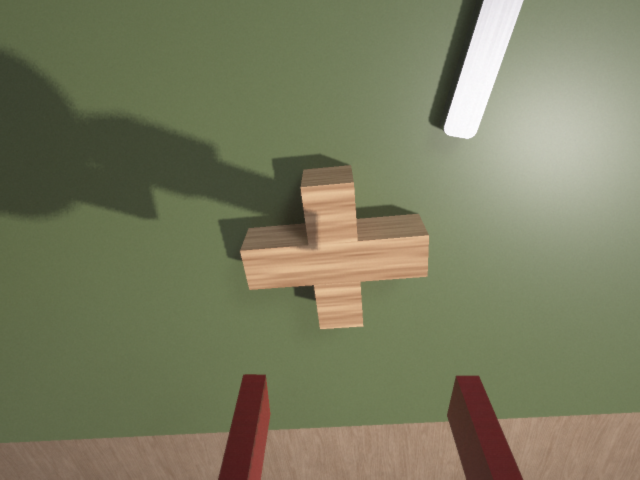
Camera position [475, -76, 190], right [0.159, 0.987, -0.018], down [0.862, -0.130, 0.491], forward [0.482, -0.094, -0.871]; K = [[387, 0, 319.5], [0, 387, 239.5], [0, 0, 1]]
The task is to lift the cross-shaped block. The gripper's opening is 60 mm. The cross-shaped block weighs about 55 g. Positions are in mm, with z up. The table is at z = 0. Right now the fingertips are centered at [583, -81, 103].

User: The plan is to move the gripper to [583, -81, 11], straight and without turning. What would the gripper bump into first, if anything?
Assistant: The cross-shaped block

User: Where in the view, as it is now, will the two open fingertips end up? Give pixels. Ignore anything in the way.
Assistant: [291, 249] and [402, 249]
